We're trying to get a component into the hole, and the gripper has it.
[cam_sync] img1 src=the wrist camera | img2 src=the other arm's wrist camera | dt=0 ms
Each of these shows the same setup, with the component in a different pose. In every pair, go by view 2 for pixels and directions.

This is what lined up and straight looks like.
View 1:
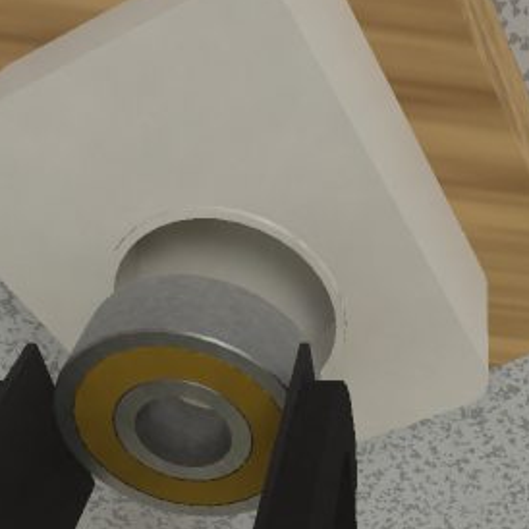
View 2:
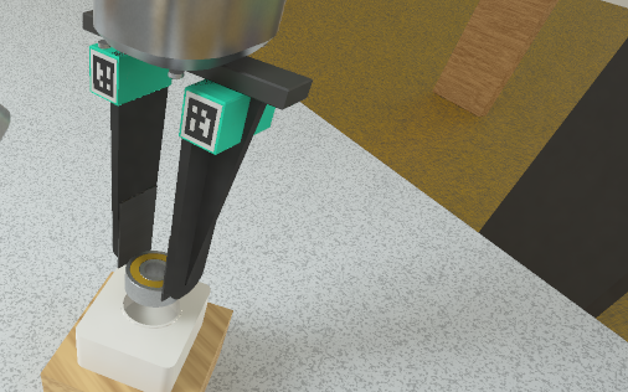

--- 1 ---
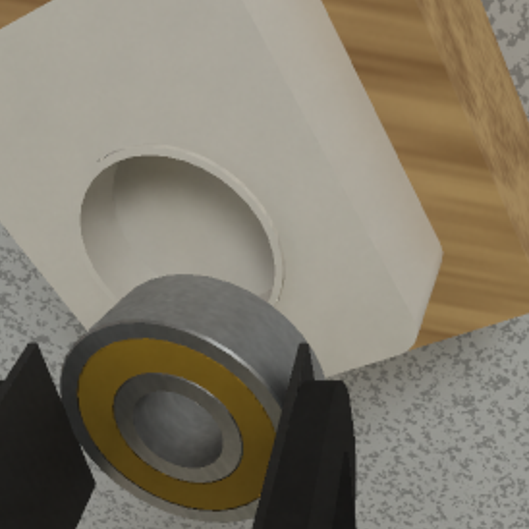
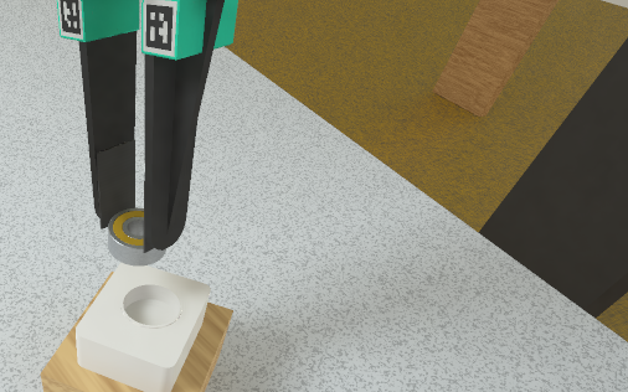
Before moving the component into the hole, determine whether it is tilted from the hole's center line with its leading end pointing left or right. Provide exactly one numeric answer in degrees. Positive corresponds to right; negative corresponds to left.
-1.6
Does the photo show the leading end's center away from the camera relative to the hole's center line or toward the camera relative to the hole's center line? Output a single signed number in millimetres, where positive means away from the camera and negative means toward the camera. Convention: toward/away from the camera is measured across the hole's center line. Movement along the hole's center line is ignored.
13.5
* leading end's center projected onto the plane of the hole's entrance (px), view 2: (134, 286)

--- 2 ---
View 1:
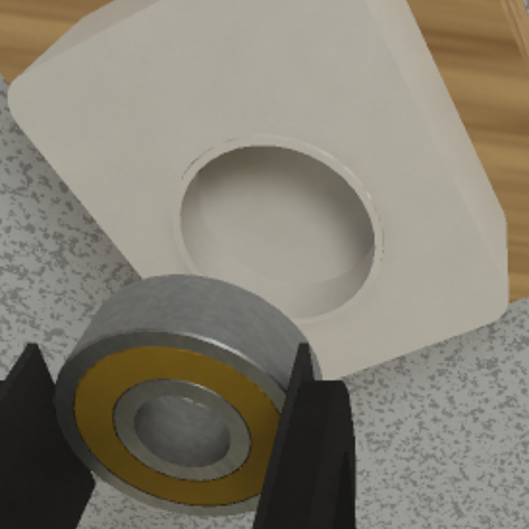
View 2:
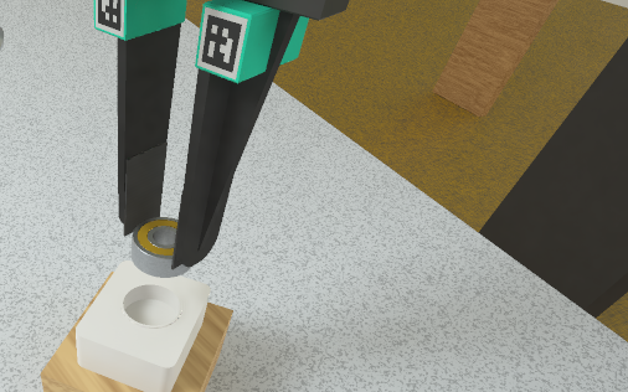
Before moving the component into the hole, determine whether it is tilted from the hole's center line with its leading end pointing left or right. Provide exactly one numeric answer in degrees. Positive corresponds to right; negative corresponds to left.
-0.9
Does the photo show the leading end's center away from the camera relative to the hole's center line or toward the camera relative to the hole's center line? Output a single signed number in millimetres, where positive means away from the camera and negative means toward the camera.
-2.0
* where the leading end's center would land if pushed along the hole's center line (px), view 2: (156, 307)

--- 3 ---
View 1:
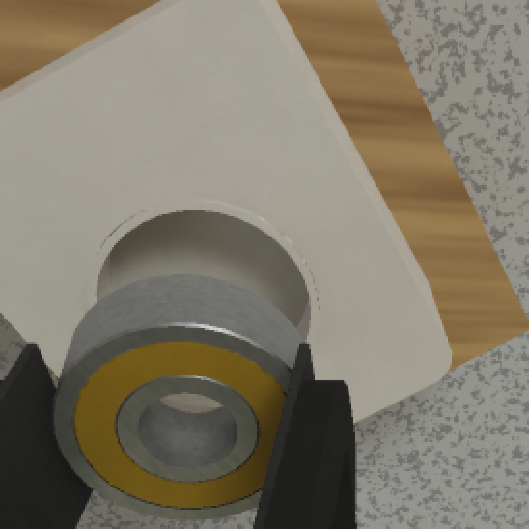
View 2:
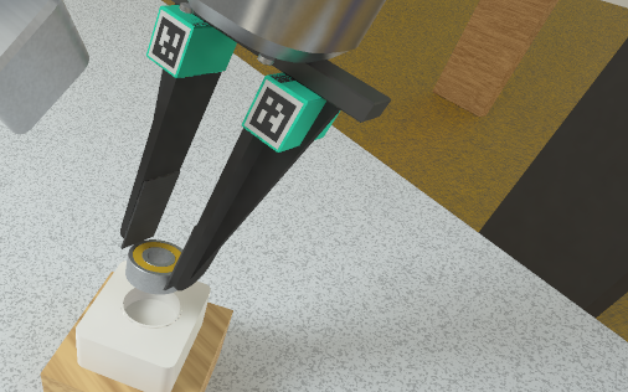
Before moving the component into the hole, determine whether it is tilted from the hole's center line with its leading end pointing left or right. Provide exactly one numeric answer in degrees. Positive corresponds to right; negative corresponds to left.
-3.8
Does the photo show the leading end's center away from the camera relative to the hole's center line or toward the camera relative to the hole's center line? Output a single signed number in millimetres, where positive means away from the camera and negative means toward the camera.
0.0
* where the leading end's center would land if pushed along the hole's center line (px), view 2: (151, 304)

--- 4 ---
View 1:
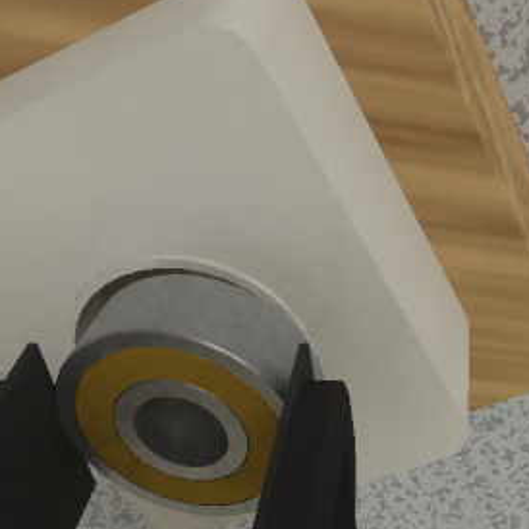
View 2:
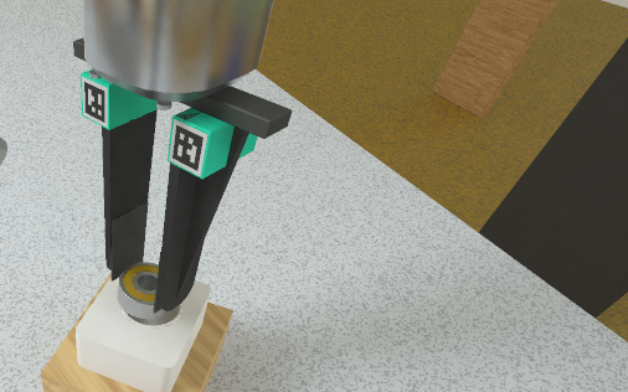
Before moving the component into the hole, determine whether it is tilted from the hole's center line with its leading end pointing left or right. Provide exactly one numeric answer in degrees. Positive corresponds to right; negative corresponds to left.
-4.3
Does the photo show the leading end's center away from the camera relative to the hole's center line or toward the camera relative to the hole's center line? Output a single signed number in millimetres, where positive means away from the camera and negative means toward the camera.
0.9
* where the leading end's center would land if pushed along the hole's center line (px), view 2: (144, 302)

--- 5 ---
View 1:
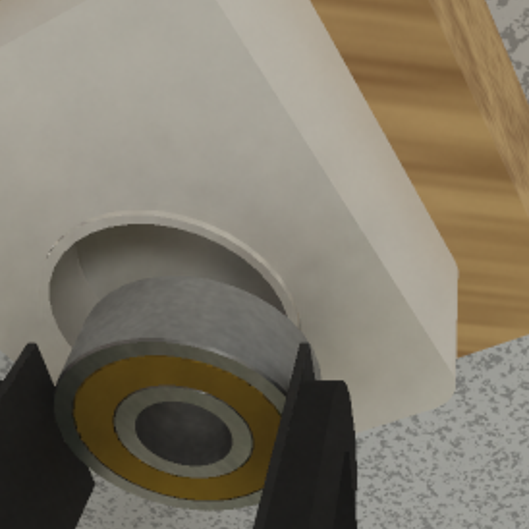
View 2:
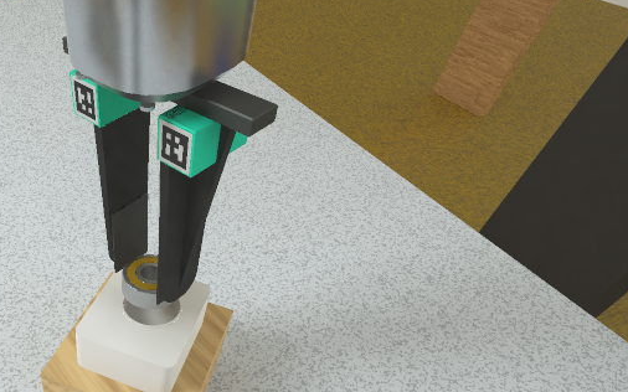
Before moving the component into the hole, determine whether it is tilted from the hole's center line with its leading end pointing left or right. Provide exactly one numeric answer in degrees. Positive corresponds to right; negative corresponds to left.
0.0
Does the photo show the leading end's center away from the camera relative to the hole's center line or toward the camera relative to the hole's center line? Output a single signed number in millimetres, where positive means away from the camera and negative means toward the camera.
5.4
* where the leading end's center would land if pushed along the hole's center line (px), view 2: (148, 297)
